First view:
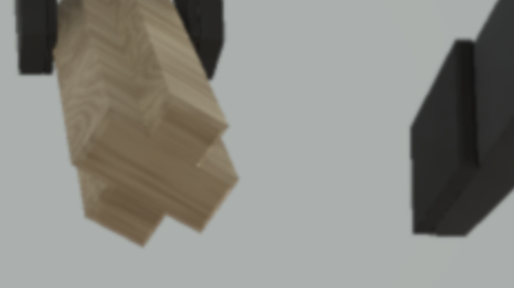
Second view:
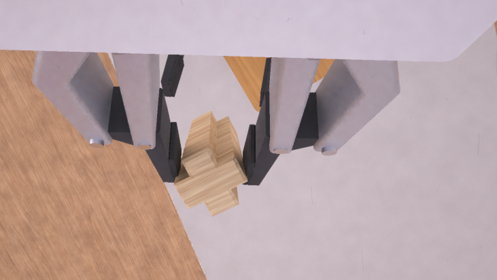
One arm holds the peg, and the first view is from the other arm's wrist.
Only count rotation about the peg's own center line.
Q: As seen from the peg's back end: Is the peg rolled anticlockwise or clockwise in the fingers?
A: Anticlockwise
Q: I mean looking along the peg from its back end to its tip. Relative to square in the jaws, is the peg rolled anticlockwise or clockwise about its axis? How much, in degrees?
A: Anticlockwise, 29°
